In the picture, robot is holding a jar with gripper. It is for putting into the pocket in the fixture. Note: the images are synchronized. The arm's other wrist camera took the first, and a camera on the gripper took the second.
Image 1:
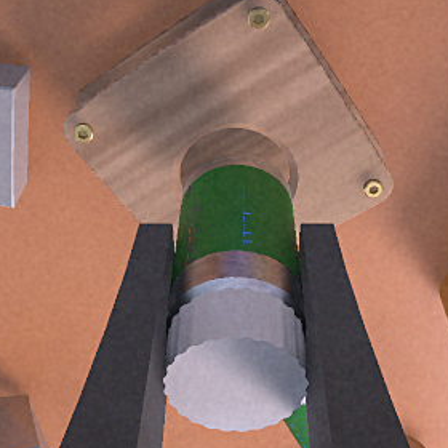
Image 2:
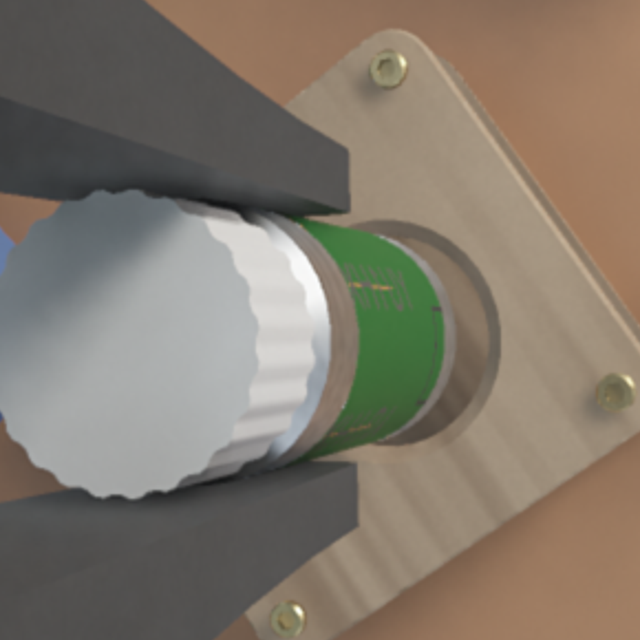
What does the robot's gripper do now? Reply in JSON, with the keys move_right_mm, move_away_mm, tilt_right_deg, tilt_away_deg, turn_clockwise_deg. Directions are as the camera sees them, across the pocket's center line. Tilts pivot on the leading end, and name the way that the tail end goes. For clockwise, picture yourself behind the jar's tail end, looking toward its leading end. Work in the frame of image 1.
{"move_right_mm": -0.6, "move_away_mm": 0.3, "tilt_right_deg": 0, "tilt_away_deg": 0, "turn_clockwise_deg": 0}
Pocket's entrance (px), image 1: (234, 180)
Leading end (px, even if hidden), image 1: (236, 196)
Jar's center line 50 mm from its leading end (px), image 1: (235, 347)
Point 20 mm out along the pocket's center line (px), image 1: (234, 226)
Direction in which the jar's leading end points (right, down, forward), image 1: [0.00, -0.55, 0.83]
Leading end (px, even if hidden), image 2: (359, 337)
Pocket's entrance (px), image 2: (382, 341)
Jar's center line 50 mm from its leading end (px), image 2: (173, 342)
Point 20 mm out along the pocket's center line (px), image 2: (329, 343)
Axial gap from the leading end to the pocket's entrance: 8.3 mm
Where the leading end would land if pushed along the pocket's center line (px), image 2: (379, 337)
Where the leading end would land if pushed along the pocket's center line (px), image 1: (237, 178)
